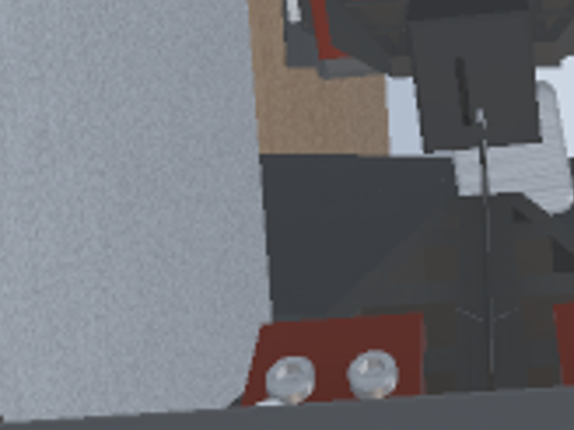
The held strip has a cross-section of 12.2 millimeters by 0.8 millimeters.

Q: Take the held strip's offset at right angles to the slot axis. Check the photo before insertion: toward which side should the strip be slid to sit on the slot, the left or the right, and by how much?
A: The left, 3 mm
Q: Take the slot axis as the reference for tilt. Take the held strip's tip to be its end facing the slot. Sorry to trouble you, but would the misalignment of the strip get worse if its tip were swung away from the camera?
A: Yes
